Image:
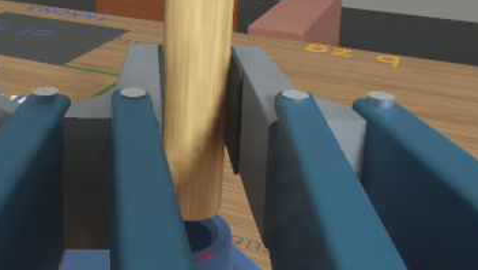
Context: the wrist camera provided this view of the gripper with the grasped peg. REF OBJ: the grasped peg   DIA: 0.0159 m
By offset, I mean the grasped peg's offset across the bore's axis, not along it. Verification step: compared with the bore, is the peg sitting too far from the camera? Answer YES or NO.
YES
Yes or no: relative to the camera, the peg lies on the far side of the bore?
Yes
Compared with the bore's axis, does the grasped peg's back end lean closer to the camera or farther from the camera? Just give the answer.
closer
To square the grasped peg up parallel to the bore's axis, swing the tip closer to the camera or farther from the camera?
closer
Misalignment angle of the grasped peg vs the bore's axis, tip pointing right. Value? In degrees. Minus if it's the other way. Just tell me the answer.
-0.4
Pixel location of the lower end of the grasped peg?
[189, 201]
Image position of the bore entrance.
[179, 229]
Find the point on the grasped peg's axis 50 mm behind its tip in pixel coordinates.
[198, 9]
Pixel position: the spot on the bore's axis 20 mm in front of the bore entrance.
[182, 155]
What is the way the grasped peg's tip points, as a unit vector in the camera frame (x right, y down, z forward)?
[-0.03, 0.97, 0.24]
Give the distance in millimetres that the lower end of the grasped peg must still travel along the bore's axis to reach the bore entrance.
7 mm
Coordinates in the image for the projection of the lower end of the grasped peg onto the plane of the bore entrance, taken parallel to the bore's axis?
[188, 227]
